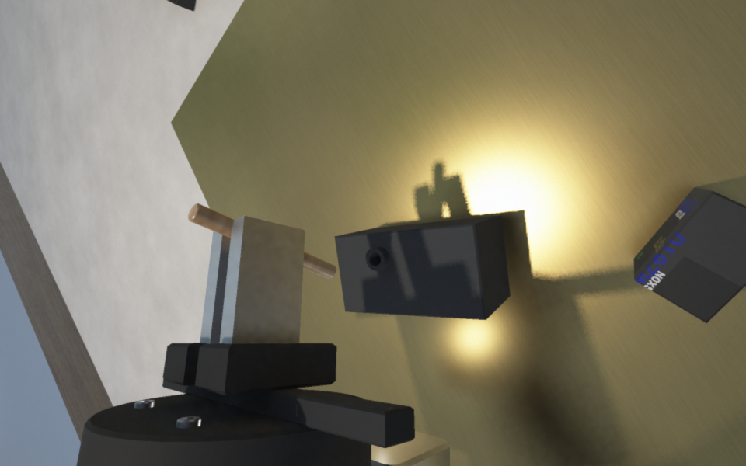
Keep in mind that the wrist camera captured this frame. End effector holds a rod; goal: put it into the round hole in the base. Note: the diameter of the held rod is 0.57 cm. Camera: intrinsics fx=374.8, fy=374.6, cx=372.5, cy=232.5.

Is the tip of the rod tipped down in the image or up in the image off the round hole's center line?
Down
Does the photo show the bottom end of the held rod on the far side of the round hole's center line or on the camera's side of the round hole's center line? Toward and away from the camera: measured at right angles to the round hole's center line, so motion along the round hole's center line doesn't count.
Far side
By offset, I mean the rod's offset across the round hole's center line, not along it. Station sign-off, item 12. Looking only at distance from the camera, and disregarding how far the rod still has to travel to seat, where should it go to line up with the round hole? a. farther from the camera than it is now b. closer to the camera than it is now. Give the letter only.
b
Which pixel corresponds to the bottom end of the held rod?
(331, 272)
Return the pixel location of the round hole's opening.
(374, 259)
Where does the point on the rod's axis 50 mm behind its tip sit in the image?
(213, 220)
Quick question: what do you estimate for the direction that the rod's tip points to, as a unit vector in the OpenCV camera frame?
[0.64, 0.38, 0.67]
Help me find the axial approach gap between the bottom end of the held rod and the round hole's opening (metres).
0.025 m
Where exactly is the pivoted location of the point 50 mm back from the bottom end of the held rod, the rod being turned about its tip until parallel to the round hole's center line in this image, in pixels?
(215, 310)
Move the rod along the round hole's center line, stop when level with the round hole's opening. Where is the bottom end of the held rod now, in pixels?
(367, 260)
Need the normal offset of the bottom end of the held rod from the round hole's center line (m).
0.004 m
